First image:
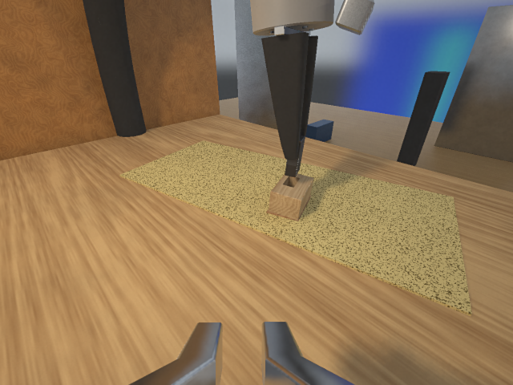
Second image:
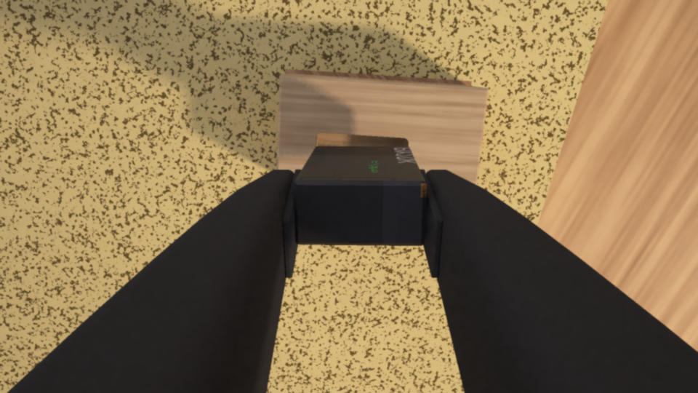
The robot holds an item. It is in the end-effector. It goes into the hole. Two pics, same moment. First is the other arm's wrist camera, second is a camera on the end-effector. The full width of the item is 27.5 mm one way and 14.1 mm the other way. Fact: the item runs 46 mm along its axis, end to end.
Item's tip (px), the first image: [292, 172]
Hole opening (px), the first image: [291, 181]
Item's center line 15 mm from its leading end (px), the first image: [293, 161]
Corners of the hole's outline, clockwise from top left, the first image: [289, 175], [300, 178], [293, 187], [282, 184]
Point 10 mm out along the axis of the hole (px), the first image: [292, 174]
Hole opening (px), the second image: [361, 160]
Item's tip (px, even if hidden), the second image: [362, 169]
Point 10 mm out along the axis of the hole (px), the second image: [362, 165]
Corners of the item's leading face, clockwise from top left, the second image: [317, 148], [407, 148], [406, 190], [318, 190]
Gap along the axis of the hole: 12.7 mm
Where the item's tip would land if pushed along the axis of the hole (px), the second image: [360, 162]
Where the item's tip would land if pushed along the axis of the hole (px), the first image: [290, 181]

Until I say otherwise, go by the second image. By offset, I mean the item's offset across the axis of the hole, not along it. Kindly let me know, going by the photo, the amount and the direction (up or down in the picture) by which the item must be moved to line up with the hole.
Up, 0.7 mm

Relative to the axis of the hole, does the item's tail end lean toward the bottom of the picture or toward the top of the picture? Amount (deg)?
Down, 1 degree

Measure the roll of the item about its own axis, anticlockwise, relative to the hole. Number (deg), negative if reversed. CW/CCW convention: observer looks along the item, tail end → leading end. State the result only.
4

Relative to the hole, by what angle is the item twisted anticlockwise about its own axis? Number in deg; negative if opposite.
4

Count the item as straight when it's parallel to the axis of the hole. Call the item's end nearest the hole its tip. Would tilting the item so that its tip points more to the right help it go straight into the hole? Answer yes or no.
no

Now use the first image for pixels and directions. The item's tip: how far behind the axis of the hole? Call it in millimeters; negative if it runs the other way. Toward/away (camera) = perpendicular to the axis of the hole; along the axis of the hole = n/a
0.2
